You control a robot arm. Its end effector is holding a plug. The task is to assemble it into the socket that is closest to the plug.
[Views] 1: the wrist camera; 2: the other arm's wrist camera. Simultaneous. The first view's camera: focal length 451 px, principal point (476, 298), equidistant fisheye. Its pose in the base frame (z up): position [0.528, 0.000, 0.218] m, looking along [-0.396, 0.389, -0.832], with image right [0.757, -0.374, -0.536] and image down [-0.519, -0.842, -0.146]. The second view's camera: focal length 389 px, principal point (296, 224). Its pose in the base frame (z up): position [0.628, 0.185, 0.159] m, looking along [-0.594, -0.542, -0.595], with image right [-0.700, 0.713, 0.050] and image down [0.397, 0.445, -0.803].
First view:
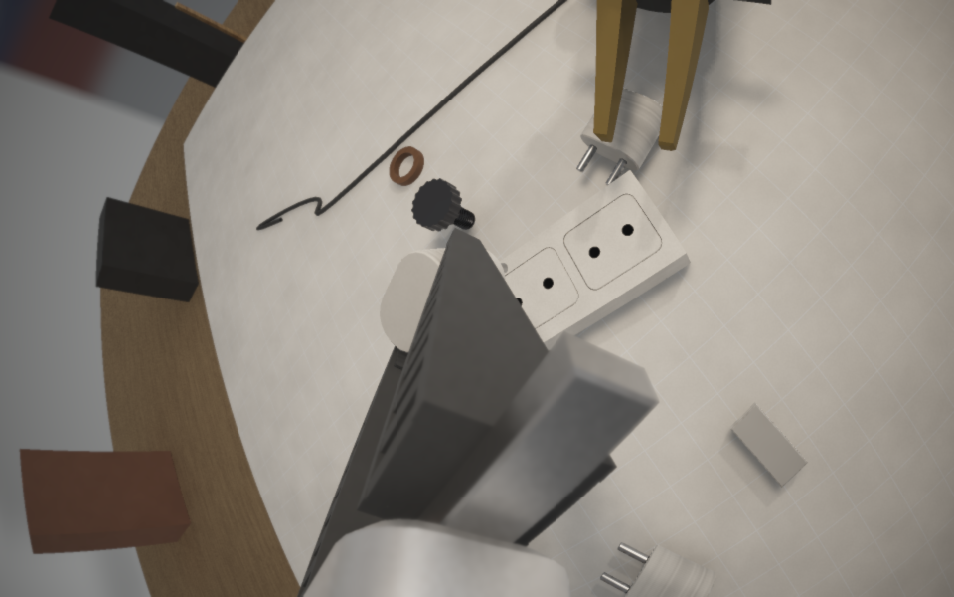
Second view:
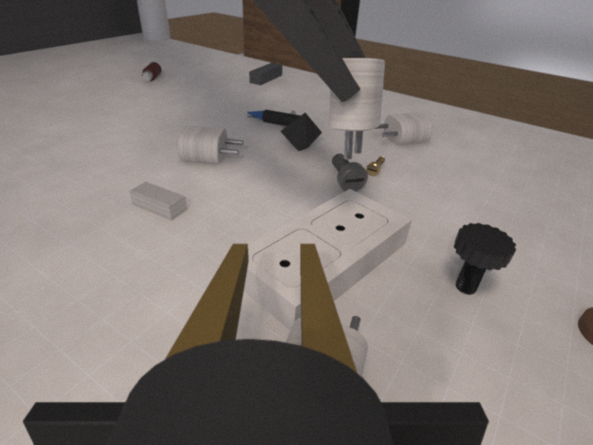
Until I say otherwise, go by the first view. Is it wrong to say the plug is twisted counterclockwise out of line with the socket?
No
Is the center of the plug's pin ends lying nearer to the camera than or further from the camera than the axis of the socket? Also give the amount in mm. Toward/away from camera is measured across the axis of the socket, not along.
nearer, 4 mm
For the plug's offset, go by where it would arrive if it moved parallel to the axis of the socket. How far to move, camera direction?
4 mm away from the camera.
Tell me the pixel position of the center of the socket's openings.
(532, 293)
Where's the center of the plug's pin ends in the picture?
(492, 286)
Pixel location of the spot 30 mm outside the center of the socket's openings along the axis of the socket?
(502, 282)
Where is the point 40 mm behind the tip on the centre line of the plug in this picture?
(429, 299)
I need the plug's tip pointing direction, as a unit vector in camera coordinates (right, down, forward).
[0.56, -0.13, 0.82]
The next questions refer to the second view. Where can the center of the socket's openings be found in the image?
(350, 221)
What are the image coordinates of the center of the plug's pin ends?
(353, 156)
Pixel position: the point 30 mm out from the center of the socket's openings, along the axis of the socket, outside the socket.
(357, 179)
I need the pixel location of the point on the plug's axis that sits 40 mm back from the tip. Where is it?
(357, 79)
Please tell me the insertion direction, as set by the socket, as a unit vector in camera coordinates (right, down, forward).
[-0.05, 0.80, 0.59]
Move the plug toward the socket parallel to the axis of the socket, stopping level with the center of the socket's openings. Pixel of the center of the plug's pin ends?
(343, 218)
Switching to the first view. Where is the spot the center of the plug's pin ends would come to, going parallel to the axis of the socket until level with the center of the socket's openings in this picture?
(536, 301)
